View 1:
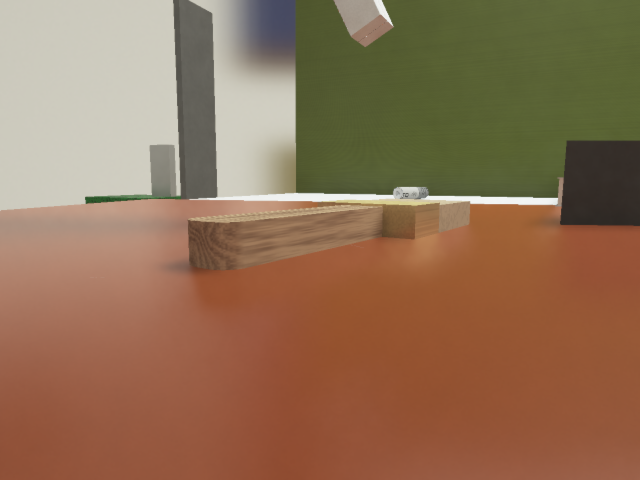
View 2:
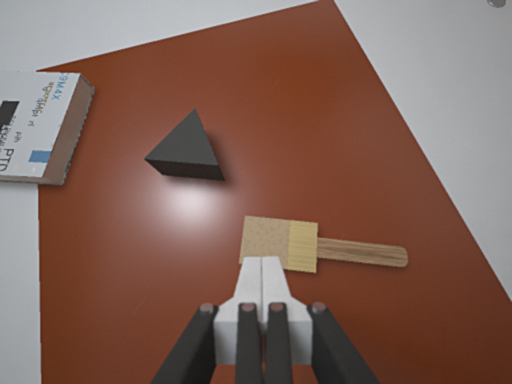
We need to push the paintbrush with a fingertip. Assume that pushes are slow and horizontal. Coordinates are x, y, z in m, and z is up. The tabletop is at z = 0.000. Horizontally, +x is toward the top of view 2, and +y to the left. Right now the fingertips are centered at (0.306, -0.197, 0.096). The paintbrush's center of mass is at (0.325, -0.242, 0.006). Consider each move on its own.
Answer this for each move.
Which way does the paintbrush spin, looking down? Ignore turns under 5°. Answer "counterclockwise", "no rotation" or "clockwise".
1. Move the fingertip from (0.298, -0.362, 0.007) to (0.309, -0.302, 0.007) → no rotation
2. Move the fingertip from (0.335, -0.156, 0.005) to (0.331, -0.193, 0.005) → no rotation
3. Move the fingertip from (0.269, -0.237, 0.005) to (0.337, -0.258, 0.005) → counterclockwise
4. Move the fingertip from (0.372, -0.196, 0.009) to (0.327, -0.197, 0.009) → counterclockwise
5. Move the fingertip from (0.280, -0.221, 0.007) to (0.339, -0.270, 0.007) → counterclockwise
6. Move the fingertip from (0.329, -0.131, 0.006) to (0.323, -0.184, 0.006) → no rotation
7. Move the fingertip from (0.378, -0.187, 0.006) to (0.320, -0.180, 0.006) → counterclockwise
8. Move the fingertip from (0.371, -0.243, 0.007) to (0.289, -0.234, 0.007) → counterclockwise
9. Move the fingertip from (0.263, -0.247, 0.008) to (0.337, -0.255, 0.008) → counterclockwise
